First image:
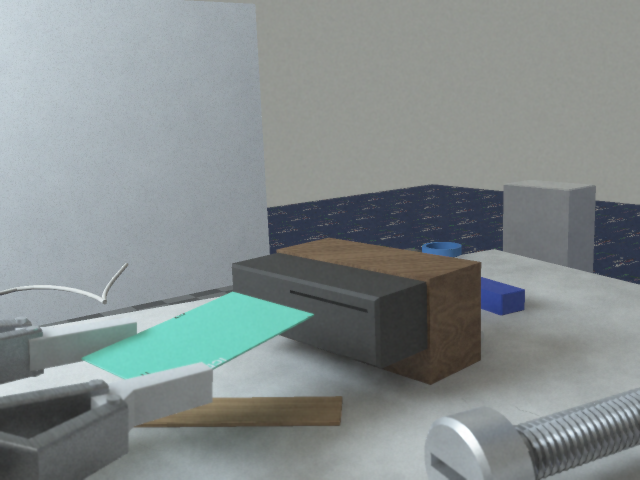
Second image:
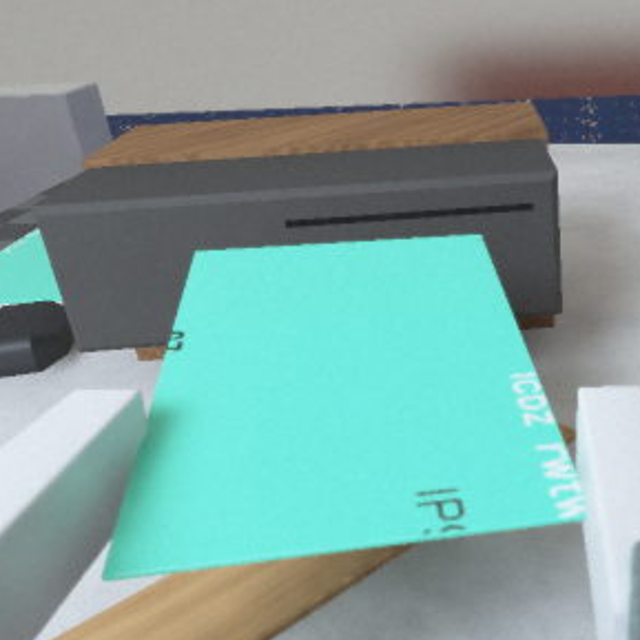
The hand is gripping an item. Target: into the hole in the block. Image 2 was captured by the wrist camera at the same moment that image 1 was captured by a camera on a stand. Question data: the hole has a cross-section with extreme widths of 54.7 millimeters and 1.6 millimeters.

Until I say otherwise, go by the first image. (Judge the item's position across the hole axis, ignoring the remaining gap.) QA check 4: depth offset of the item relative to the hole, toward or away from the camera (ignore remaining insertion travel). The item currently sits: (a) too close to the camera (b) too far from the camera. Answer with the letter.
b
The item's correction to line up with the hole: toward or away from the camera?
Toward
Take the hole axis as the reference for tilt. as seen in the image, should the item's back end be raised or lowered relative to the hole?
it should be raised.
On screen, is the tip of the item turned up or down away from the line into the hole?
up
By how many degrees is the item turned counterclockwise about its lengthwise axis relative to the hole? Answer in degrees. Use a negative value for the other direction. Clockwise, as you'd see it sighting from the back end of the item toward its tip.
-3
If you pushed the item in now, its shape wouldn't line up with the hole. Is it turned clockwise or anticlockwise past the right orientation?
It's turned clockwise past it.
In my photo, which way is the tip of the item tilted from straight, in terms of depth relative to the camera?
Away from the camera
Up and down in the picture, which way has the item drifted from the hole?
Up
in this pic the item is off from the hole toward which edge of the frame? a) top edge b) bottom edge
a
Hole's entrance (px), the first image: (326, 300)
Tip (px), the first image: (271, 303)
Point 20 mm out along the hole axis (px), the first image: (296, 310)
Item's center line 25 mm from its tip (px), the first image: (233, 321)
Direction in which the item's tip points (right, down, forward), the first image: [0.64, -0.27, 0.72]
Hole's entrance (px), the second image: (410, 215)
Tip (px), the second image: (342, 244)
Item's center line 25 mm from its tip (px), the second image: (346, 302)
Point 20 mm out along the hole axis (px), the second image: (408, 243)
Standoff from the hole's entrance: 25 mm
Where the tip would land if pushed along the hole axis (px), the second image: (353, 208)
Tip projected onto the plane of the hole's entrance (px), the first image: (309, 291)
